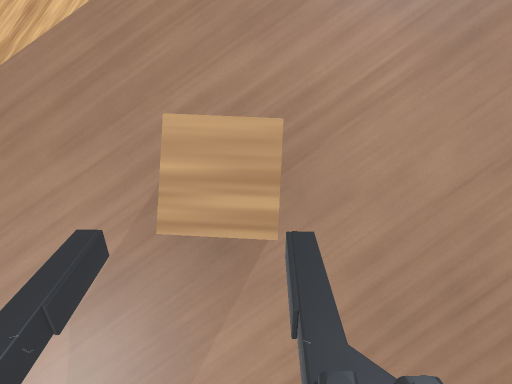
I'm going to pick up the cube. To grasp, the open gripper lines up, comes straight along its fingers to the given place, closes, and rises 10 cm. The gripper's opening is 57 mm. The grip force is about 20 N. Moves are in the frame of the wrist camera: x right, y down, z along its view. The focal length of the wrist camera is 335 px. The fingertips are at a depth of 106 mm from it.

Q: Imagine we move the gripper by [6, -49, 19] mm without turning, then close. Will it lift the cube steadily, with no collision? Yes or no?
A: Yes
